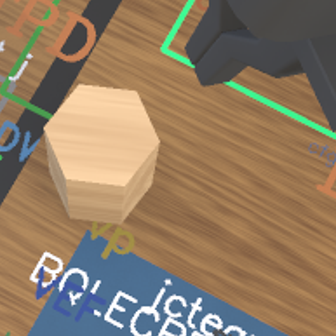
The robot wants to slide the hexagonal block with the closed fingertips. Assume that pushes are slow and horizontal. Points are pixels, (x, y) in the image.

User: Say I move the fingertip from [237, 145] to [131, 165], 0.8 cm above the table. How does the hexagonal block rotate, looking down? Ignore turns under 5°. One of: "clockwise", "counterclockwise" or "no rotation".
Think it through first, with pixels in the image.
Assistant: In the image, it goes mostly left.
The center of mass is at [101, 158]. Projected to the push's height, it's at [100, 171].
The push's line passes through the center of mass.
Pushing left, through the center of mass, slides it with almost no turn.
Answer: no rotation
